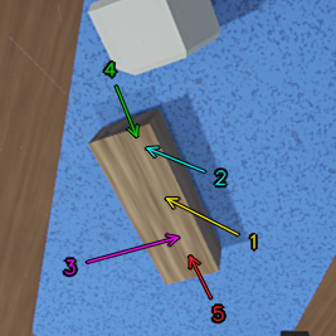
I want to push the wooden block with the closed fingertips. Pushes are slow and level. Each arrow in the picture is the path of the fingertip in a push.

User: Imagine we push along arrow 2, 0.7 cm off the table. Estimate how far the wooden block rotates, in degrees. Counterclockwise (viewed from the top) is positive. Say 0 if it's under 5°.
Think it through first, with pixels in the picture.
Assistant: The push goes from (204, 171) to (147, 148).
In the picture, it goes mostly left.
The center of mass is at (162, 201). Projected to the push's height, it's at (164, 197).
The push's line passes above the center of mass.
Pushing left, above the center of mass, turns it counterclockwise.
Answer: 21
